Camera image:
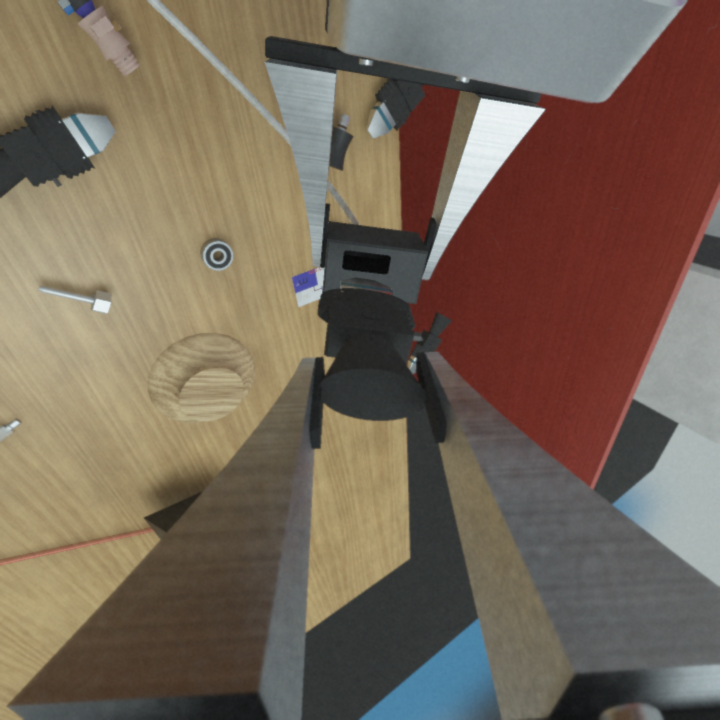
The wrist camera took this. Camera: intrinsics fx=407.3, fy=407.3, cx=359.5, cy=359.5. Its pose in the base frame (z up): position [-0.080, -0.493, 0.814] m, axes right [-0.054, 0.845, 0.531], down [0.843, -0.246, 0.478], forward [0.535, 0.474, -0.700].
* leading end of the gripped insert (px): (364, 282)
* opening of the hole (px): (366, 262)
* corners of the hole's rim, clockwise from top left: (343, 249), (391, 255), (388, 274), (341, 269)
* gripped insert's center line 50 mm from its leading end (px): (368, 335)
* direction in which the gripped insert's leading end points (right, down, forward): [-0.02, -0.52, 0.85]
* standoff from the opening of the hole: 21.8 mm
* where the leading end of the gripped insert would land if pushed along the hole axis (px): (362, 264)
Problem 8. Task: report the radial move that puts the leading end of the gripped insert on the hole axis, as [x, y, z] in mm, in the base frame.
[-1.2, 1.8, 1.0]
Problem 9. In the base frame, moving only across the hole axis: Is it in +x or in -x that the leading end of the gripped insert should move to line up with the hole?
-x
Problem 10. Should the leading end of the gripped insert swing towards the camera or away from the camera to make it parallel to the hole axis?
towards
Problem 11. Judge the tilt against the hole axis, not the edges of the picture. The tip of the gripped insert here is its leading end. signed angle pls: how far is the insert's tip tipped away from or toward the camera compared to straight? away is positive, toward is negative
+2°
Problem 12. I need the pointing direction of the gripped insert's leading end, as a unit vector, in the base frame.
[0.02, 0.52, -0.86]
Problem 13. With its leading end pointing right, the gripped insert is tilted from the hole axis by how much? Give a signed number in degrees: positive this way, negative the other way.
1
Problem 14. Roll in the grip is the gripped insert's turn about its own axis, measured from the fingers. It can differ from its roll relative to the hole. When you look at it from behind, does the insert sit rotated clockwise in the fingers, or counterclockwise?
clockwise
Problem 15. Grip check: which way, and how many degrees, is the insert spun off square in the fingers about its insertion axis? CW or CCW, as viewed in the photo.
CW 11°
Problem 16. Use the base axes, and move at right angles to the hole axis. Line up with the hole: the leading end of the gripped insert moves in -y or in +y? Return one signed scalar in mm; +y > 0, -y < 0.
1.8
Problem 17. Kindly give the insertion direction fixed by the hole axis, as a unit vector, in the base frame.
[-0.01, 0.50, -0.87]
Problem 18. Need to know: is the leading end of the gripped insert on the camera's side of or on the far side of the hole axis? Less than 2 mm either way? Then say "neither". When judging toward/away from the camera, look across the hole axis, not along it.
neither
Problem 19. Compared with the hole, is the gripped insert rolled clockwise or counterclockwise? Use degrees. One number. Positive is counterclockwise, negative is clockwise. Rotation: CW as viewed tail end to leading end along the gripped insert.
-1
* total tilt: 2 deg
